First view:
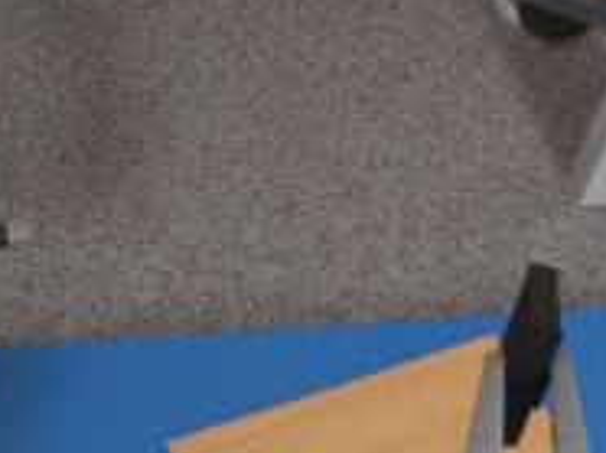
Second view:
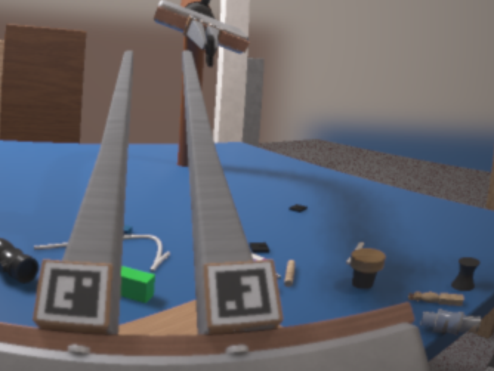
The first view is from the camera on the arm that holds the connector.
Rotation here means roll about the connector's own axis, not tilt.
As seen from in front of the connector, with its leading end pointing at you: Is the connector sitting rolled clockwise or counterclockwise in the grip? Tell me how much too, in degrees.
counterclockwise, 17°

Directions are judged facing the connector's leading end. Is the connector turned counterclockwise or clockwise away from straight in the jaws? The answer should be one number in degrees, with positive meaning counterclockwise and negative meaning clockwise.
17

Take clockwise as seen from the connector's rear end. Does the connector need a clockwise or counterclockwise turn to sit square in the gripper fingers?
counterclockwise

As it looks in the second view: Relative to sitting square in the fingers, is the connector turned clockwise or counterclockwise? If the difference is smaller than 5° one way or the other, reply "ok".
counterclockwise
